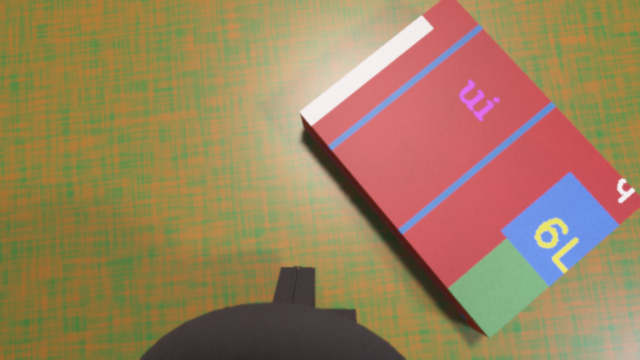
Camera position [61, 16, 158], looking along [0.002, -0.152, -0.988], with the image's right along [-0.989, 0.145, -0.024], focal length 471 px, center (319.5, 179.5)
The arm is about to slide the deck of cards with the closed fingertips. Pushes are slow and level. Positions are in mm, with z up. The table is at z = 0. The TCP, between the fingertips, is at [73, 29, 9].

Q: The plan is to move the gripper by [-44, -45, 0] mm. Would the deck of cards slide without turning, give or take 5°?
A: No.

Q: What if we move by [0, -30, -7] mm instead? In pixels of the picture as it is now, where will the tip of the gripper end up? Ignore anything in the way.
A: [287, 204]

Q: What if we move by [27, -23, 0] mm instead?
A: [204, 236]
